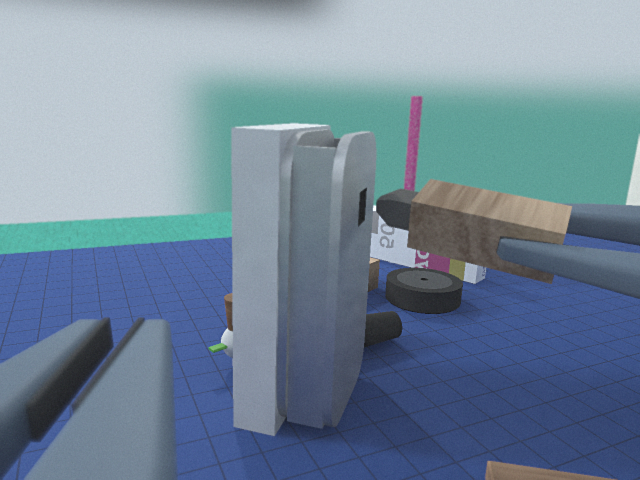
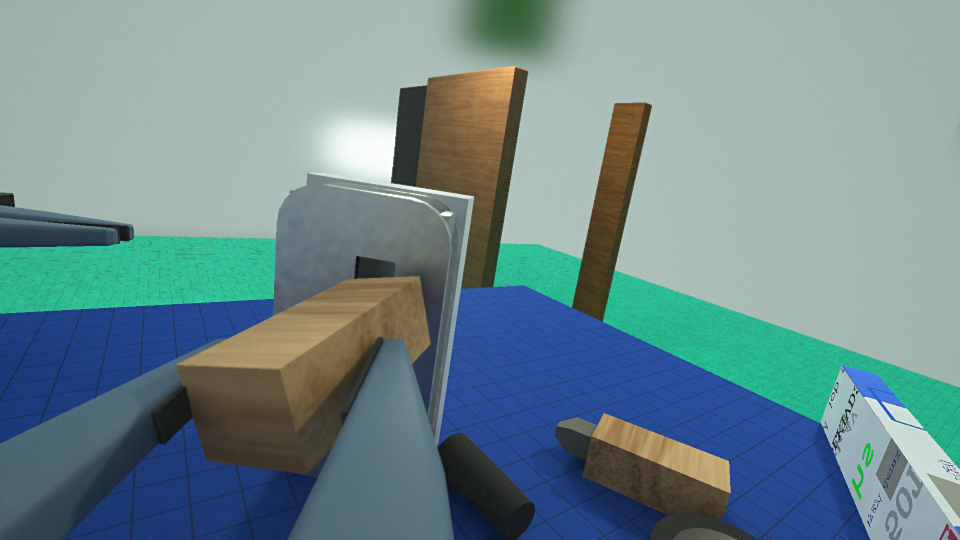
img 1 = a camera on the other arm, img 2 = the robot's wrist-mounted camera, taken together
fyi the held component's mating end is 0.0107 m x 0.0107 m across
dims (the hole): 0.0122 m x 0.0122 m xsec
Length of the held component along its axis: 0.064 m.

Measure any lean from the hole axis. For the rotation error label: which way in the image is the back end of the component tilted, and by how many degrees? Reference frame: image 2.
Left, 11.4°
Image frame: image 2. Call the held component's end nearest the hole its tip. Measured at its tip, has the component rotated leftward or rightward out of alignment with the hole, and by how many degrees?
Rightward, 11.4°
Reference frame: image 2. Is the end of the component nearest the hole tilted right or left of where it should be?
right
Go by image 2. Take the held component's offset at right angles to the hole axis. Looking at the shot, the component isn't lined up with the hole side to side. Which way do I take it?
Left
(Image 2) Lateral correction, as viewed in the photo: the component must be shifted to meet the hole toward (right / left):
Left
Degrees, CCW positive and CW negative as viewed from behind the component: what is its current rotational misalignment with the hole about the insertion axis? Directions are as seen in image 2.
15.3°
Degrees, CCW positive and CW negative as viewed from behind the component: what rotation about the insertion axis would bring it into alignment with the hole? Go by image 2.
-15.3°
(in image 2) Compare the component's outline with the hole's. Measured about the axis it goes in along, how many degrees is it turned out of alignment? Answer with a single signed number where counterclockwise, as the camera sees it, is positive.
+15.3 degrees
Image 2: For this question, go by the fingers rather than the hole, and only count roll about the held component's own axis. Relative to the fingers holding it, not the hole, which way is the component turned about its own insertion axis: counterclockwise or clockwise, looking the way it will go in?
Counterclockwise
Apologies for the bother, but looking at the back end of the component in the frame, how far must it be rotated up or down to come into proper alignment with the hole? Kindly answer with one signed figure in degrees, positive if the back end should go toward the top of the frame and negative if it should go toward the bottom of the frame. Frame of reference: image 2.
+3.5°
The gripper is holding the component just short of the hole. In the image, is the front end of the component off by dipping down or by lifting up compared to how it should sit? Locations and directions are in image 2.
up
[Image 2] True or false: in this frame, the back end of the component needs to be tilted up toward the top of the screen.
True
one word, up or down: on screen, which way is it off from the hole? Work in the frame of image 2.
down
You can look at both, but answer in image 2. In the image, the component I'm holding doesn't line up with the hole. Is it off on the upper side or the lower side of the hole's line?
lower
